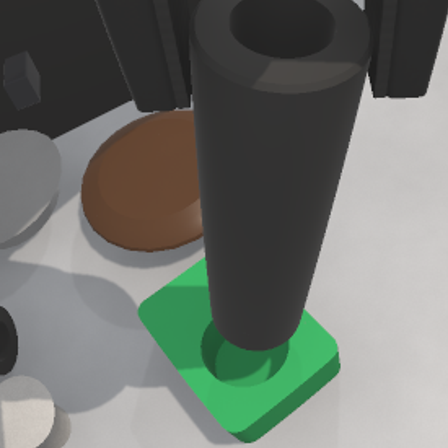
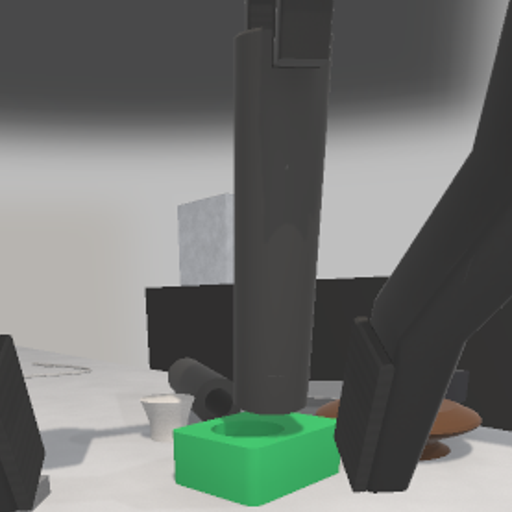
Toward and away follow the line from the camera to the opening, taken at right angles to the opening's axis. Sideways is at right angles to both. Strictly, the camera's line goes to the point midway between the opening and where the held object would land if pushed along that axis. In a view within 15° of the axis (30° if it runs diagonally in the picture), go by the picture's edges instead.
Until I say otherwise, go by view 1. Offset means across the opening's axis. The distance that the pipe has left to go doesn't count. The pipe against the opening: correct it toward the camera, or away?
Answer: toward the camera

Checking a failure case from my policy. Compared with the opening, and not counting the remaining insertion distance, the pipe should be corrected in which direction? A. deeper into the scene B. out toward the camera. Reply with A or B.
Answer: B

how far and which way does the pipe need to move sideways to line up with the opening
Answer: 10.1 mm left

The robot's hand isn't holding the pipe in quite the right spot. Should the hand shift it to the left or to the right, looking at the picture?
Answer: It should shift it to the left.

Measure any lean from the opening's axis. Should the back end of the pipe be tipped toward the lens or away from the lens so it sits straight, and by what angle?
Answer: Away from the lens, 6°

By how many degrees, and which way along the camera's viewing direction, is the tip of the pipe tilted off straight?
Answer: 6° away from the camera

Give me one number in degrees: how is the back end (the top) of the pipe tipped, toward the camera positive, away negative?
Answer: +6°

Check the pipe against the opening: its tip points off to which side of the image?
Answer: Left

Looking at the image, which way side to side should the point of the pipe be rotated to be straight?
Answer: Right

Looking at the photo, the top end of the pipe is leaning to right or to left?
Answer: right
